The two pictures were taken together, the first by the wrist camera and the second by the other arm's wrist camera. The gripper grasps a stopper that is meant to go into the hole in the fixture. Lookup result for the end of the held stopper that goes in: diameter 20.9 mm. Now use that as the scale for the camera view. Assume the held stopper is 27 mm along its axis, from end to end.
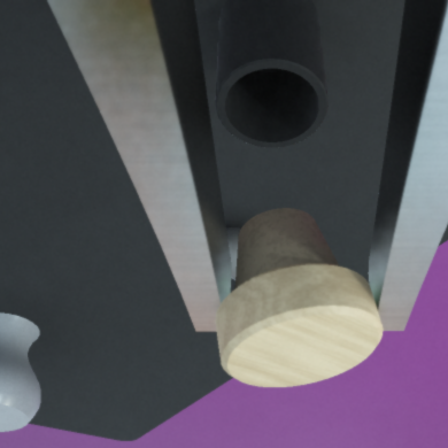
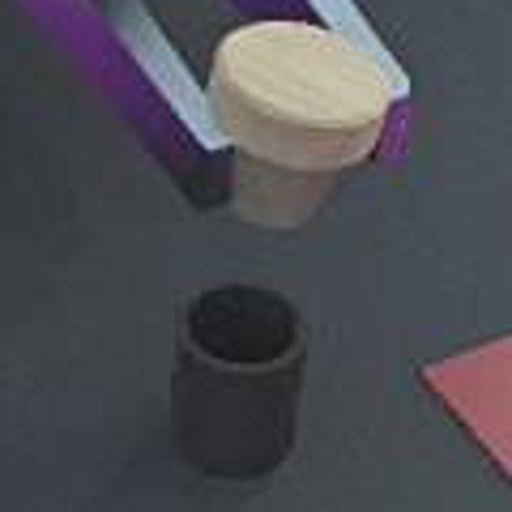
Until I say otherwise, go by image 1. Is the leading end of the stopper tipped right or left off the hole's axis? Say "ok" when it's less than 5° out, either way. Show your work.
Leading end at (277, 233)
20 mm back along its center line: (296, 320)
If it were straight, that would be at (280, 320)
The difference has a component of 16.1 px right
At about 5.48 px/mm, that's 16.1 / 5.48 = 2.9 mm
Its rear end leans asin(2.9 / 20) = 8° that way, so its leading end points left
Answer: Left
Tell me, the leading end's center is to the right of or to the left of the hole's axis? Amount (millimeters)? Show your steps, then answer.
Leading end at (277, 233), hole at (272, 107)
Gap along the axis ≈ 33.2 mm
Pushed straight in, it lands at (273, 119)
Its miss has a component of 1.2 px right
Scale that way ≈ 4.4 px/mm
Offset = 1.2 / 4.4 = 0.3 mm
Answer: Right, 0.3 mm
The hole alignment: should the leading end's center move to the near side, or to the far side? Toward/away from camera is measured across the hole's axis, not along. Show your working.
Image 1: leading end at (277, 233), hole at (272, 107)
Image 2: leading end at (267, 199), hole at (242, 324)
Let g be the gap along the axis, d the offset away from image 1's camera, and s the offset to the right in image 1
s ≈ 0.3 mm
In image 1 it looks 24.4 mm out along the axis: 0.65 g + 0.76 d = 24.4
In image 2 it looks 21.9 mm out along the axis: 0.72 g - 0.61 d + 0.33 s = 21.9
Solving: g = 33.3 mm, d = 3.6 mm
Answer: Near side
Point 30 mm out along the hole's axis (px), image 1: (275, 209)
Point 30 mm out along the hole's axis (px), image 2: (255, 201)
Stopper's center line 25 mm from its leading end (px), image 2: (302, 79)
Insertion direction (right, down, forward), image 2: [-0.05, 0.69, 0.72]
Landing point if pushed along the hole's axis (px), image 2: (252, 336)
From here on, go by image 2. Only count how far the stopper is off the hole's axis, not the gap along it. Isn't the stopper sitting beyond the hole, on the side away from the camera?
No
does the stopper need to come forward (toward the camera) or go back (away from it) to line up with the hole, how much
back, 3.0 mm
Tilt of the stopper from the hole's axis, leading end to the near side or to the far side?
Near side
